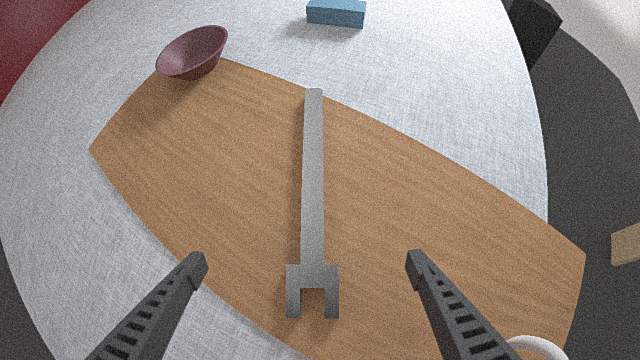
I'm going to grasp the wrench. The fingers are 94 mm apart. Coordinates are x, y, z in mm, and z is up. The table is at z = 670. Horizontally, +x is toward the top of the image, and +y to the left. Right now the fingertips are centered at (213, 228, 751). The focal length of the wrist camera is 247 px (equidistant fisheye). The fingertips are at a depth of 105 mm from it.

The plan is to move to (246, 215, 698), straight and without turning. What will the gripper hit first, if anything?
Nothing
